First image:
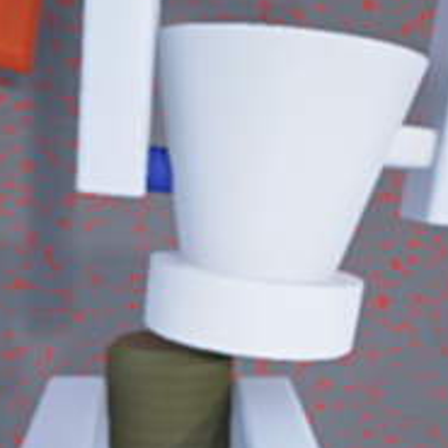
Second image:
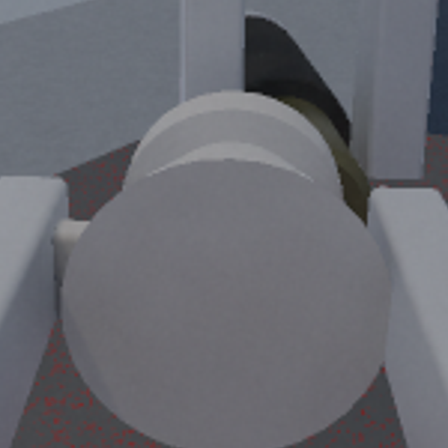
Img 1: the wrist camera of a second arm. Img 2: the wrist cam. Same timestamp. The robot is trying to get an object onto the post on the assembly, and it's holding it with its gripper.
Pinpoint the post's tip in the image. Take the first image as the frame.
(169, 339)

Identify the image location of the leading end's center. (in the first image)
(246, 332)

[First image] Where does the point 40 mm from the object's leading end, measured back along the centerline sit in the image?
(285, 70)

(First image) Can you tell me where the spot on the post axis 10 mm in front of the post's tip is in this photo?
(169, 281)

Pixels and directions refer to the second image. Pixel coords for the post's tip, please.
(308, 211)

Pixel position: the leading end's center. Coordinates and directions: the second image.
(233, 194)

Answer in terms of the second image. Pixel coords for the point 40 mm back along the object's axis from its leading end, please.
(226, 307)

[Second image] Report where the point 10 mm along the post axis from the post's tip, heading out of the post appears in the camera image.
(318, 235)

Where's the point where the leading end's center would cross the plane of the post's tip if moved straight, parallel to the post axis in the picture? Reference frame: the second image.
(231, 190)

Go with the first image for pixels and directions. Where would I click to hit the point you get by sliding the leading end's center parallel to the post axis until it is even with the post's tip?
(246, 344)

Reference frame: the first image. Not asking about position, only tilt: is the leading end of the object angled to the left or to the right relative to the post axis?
Left

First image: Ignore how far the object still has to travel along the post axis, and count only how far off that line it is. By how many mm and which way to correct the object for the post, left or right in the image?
13.1 mm left

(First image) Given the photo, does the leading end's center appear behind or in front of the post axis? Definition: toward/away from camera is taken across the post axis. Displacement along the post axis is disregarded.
In front

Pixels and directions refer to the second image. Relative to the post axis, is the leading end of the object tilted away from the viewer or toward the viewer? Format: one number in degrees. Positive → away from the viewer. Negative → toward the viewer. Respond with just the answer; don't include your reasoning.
+2

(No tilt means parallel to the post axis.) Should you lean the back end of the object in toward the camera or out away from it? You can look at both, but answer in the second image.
away
